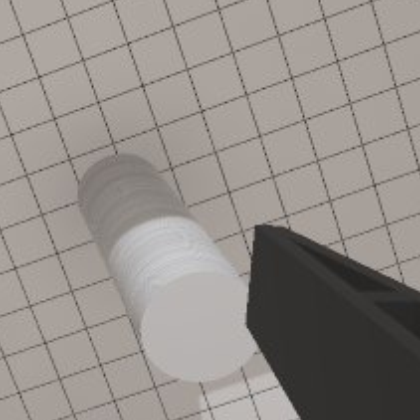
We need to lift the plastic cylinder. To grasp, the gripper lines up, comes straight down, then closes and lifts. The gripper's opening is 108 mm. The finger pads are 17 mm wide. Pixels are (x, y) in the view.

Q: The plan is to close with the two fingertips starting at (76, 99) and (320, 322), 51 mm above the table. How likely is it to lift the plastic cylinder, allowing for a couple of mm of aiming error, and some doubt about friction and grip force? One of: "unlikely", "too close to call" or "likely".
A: too close to call
